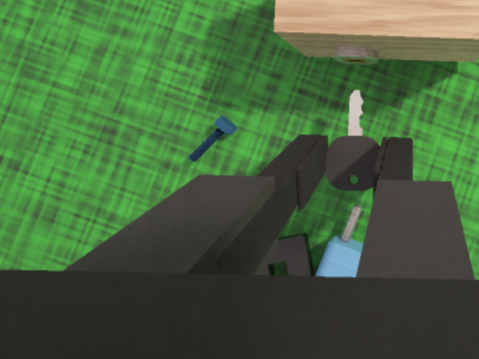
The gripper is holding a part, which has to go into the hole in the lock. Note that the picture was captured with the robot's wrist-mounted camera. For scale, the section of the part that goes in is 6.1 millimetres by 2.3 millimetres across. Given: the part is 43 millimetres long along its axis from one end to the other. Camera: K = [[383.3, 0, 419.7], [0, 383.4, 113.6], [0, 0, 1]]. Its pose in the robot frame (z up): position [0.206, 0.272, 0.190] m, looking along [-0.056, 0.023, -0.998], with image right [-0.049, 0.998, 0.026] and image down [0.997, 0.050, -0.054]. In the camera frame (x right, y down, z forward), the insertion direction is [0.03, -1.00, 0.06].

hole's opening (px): (356, 60)
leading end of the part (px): (357, 90)
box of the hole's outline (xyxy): [347, 59, 364, 61]
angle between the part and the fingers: 71°
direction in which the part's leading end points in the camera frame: [0.03, -1.00, 0.09]
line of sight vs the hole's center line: 79°
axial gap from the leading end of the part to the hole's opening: 12.8 mm
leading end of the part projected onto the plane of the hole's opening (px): (358, 61)
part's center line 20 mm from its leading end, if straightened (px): (355, 136)
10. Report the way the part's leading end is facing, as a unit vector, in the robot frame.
[-1.00, -0.02, -0.04]
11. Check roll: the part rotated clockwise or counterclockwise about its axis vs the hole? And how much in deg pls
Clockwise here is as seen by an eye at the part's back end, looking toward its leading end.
Unclear from this view: probably between 7° clockwise and 33° counterclockwise. I'd look again from closer, or from another side.
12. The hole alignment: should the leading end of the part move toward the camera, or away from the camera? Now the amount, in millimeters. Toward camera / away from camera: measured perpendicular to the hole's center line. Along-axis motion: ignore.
Hard to tell from this view: somewhere between 5.0 mm toward and 7.0 mm away. I'd look again from closer, or from another side.
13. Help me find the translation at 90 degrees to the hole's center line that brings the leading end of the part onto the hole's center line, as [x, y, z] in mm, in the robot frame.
[0.0, -0.9, 0.5]
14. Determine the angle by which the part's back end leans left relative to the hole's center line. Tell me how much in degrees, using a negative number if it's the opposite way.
0
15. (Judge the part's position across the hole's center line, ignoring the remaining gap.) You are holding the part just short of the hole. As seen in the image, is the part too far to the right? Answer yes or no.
Yes
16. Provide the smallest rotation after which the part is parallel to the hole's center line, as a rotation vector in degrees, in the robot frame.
[0, 2, 0]
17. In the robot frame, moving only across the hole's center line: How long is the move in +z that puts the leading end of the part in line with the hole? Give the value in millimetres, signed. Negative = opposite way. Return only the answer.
0.5
